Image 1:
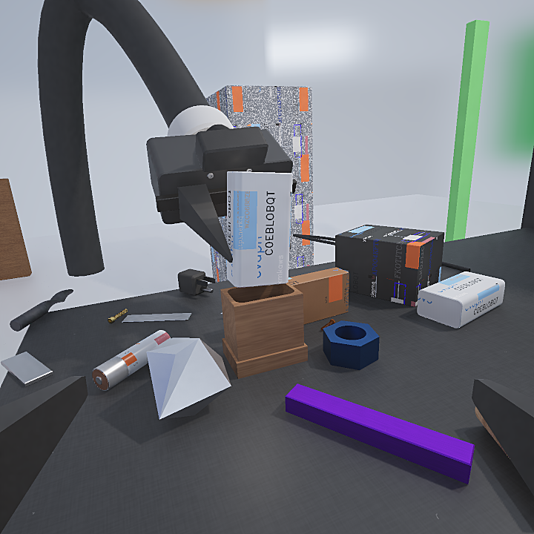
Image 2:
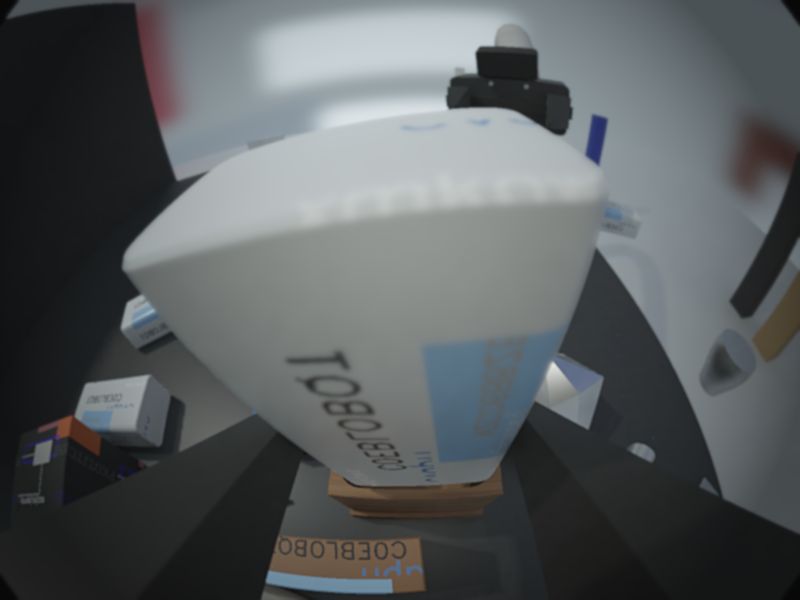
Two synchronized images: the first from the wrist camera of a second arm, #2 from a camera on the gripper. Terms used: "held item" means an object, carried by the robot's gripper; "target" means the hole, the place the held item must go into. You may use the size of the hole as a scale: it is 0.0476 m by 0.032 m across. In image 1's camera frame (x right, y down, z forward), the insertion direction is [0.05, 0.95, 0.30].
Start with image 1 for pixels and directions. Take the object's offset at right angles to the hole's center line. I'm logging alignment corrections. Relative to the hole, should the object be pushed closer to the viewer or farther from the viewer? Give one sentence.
It should be pushed closer to the viewer.

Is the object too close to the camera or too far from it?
Too far
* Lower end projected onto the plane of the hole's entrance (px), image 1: (257, 290)
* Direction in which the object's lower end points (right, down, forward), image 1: [-0.03, 0.97, 0.24]
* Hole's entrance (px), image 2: (415, 442)
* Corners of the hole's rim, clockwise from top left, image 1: (225, 289), (280, 279), (297, 292), (237, 304)
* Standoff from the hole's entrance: 0.78 cm

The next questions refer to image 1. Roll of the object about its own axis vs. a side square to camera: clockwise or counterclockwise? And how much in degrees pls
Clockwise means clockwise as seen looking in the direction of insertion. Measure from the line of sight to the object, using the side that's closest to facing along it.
21° counterclockwise
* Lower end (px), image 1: (257, 280)
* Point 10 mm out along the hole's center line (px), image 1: (259, 278)
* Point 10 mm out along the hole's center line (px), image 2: (414, 432)
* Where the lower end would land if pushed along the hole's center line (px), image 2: (419, 449)
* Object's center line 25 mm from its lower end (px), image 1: (258, 249)
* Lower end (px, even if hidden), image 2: (419, 442)

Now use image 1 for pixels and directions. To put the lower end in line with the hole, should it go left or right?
Right

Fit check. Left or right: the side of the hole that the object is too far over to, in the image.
Left

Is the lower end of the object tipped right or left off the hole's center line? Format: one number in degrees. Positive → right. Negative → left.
-4
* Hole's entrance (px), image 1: (260, 291)

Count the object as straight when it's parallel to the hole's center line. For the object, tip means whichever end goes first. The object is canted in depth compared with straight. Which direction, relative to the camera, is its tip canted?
Toward the camera

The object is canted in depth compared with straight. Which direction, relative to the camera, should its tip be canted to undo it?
Away from the camera
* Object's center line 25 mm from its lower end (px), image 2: (408, 409)

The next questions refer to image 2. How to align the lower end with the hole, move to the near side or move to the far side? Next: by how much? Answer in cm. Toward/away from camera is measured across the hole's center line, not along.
0.26 cm to the far side

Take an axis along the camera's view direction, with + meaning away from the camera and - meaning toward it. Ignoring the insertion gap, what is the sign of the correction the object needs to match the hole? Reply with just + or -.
+
